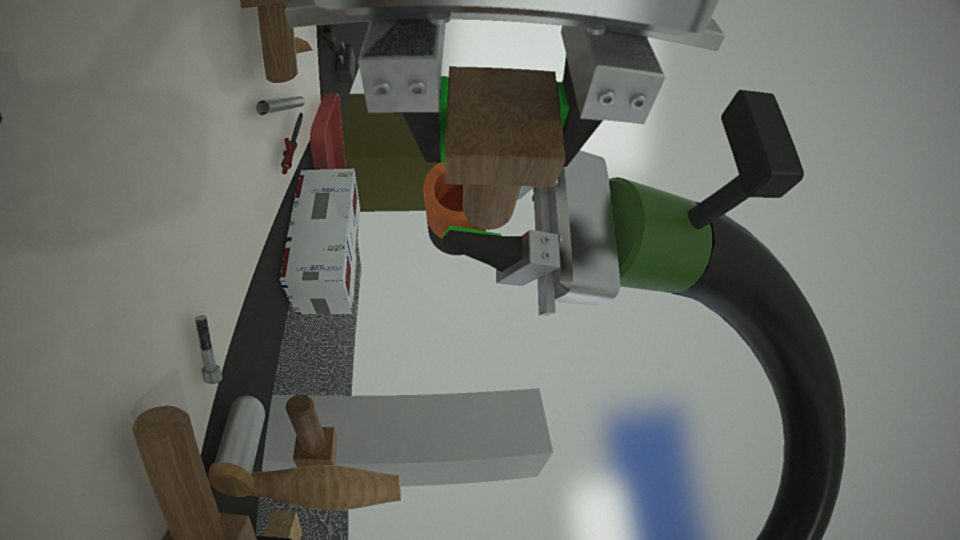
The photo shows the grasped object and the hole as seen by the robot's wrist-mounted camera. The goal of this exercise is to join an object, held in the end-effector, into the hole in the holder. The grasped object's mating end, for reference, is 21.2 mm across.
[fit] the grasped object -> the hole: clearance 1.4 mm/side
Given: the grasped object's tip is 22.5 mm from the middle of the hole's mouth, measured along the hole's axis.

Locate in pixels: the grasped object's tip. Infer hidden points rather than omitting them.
(488, 207)

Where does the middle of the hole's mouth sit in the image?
(458, 187)

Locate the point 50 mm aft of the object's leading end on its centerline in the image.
(498, 144)

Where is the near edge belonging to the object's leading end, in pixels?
(486, 226)

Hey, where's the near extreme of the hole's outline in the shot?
(456, 209)

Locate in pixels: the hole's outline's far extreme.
(461, 166)

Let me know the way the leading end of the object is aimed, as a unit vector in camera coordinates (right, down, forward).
[-0.04, 0.27, 0.96]

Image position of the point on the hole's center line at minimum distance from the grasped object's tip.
(460, 163)

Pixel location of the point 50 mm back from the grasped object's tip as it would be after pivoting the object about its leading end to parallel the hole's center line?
(501, 140)

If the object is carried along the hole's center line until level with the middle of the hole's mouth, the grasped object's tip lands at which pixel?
(484, 228)

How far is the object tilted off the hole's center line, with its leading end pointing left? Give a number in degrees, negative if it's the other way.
-1

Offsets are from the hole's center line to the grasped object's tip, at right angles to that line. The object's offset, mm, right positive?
13.9 mm

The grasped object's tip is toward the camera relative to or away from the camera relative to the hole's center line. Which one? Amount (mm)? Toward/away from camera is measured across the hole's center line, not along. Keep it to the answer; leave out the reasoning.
toward, 19.9 mm

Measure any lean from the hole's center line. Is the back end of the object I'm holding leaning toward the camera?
Yes.

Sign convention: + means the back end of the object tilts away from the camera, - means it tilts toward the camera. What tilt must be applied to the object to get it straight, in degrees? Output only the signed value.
+2
